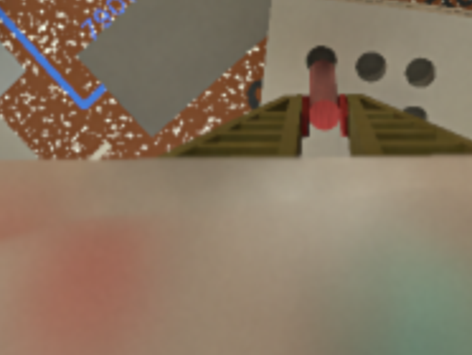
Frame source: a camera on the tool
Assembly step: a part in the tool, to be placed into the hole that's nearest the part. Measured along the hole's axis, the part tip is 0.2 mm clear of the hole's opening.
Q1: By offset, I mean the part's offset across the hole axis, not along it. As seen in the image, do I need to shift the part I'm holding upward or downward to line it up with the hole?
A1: upward

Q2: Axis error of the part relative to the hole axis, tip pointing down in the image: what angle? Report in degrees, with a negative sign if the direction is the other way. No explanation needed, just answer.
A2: 0

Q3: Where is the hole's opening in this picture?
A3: (321, 61)

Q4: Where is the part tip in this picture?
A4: (322, 72)

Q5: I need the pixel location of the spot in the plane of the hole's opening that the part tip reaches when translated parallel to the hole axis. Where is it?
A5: (322, 72)

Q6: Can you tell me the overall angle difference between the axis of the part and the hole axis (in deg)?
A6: 0 deg
